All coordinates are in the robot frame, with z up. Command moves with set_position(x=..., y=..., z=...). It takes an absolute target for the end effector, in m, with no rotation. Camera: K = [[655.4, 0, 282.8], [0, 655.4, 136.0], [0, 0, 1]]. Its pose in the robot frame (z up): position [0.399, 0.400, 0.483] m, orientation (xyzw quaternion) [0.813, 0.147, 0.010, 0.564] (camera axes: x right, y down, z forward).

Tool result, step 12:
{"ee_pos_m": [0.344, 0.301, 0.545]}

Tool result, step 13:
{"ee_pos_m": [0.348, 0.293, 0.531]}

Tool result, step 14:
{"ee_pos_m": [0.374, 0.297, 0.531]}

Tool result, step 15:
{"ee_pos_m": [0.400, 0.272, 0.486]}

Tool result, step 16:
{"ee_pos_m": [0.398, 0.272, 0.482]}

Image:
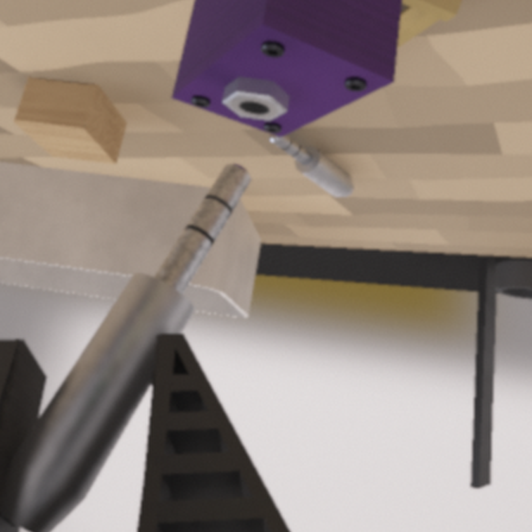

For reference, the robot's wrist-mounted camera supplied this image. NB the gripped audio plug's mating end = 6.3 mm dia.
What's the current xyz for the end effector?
[0.398, 0.272, 0.482]
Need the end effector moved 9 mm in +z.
set_position(x=0.398, y=0.272, z=0.491)
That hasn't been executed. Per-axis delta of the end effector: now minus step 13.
[0.050, -0.021, -0.049]
